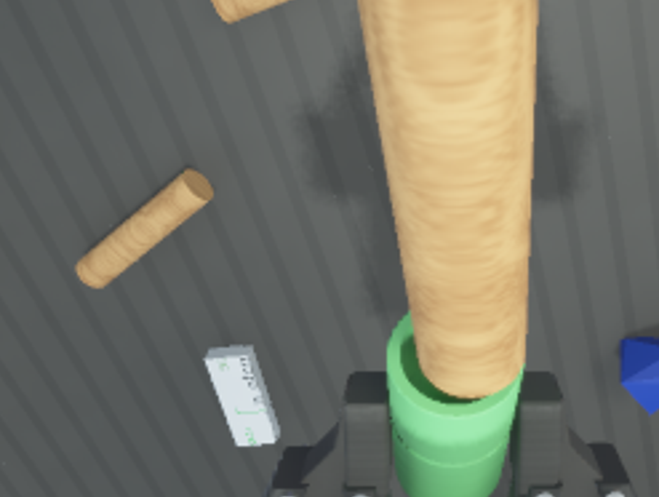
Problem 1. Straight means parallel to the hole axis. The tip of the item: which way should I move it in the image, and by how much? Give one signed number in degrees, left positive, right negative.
5°
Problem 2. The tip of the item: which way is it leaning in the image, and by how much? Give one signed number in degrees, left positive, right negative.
-5°
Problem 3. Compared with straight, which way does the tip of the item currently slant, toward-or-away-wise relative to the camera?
Toward the camera
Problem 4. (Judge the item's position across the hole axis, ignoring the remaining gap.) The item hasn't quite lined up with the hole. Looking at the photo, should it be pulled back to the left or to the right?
It should be pulled back to the left.
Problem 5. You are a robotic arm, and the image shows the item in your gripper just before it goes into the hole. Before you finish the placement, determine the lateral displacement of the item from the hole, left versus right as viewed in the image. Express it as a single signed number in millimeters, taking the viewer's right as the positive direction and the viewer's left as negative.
+3.1 mm
